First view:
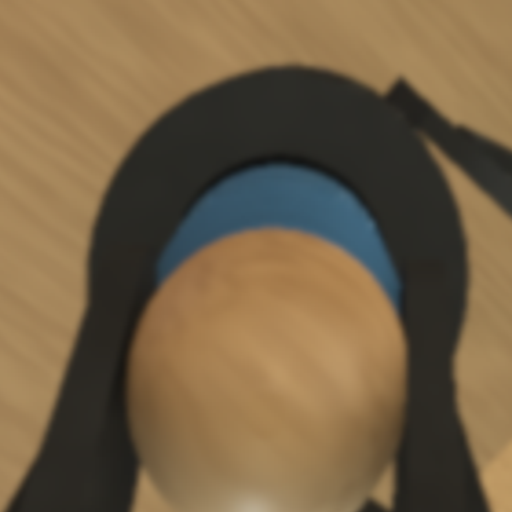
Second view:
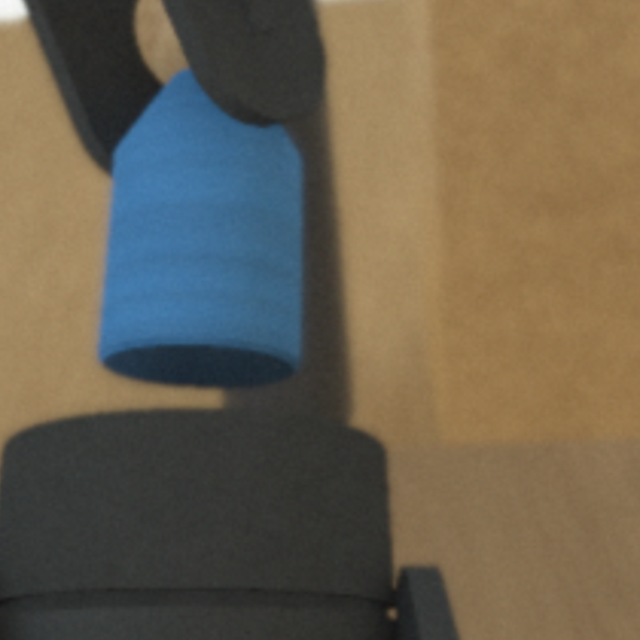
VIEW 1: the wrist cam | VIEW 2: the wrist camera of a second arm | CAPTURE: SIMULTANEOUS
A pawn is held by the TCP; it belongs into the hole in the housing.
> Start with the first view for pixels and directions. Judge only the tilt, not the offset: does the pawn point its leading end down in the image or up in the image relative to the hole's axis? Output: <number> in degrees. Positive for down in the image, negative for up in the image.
0
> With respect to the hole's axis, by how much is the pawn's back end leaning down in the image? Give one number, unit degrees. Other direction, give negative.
0
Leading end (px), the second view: (198, 368)
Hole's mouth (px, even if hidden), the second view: (195, 449)
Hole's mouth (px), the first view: (277, 272)
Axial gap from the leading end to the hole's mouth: 6.6 mm
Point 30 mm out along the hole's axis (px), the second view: (201, 122)
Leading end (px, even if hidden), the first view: (276, 286)
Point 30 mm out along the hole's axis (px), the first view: (254, 346)
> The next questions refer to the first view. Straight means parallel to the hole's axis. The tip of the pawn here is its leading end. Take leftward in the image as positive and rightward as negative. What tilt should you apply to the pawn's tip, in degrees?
-2°
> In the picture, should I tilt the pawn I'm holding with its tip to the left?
No
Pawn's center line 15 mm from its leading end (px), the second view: (206, 202)
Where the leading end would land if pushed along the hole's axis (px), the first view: (280, 273)
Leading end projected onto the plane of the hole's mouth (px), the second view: (197, 449)
